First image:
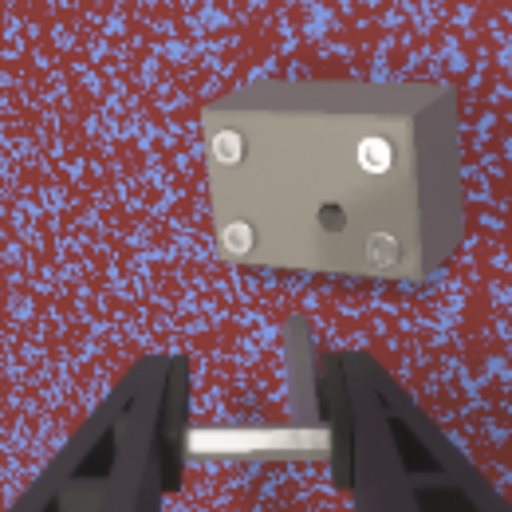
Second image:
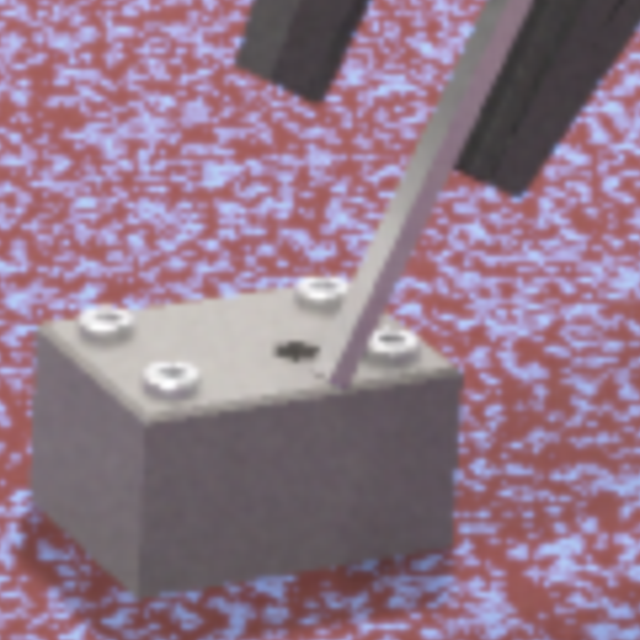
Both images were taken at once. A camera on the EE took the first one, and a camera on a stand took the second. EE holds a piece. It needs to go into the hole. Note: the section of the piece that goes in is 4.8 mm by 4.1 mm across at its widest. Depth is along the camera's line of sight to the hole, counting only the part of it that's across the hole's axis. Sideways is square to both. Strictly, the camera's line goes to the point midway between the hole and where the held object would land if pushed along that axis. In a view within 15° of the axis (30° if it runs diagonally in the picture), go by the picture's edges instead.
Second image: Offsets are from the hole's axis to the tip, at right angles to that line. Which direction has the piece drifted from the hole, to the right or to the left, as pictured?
It has drifted to the right.

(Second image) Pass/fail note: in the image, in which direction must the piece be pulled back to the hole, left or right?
Left

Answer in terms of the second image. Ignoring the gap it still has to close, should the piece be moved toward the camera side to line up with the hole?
No

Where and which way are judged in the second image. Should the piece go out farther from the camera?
Yes

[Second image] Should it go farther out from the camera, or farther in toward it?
Farther out from the camera, 18 mm.

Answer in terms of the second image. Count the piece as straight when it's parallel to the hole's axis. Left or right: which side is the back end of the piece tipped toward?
Right

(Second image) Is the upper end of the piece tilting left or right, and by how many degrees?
Right, 22 degrees

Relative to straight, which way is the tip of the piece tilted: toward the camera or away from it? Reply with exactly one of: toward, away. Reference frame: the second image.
toward

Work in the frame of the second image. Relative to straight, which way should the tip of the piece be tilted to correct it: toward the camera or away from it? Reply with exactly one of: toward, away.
away
